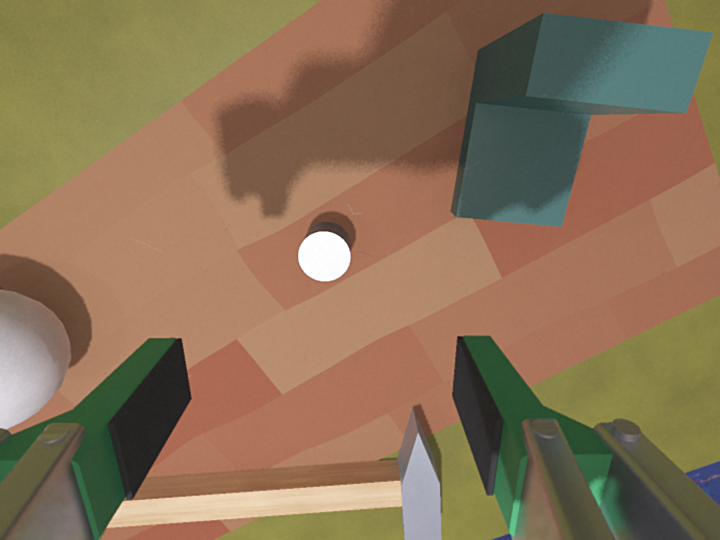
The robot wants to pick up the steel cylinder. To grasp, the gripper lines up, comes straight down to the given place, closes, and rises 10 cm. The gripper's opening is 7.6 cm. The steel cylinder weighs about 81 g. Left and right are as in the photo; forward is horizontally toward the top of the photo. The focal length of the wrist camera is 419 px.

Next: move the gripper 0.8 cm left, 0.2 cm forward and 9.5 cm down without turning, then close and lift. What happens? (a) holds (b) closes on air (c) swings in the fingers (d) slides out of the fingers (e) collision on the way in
a

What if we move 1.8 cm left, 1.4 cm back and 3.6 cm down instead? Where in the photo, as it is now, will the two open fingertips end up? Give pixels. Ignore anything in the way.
[182, 348] and [383, 347]

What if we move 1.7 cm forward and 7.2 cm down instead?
[244, 241] and [419, 240]

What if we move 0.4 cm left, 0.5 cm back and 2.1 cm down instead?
[201, 348] and [427, 346]

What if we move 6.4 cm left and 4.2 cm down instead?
[59, 308] and [261, 306]
